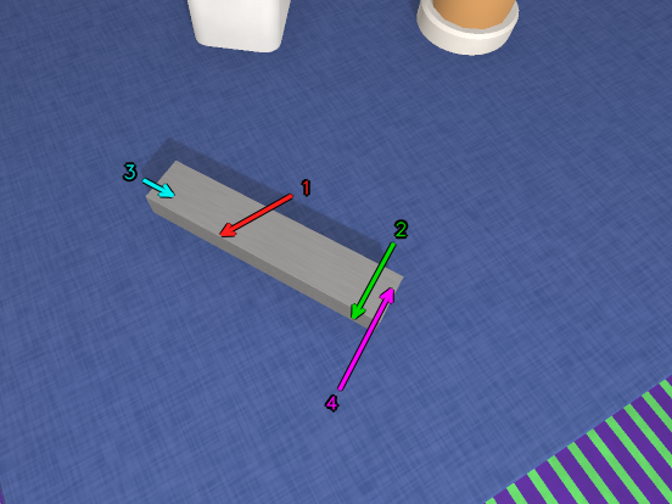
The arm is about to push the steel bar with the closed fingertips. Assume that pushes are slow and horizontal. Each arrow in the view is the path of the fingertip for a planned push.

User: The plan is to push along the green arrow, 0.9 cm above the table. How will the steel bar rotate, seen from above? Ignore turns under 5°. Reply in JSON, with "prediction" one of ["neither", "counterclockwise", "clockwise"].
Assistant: {"prediction": "clockwise"}
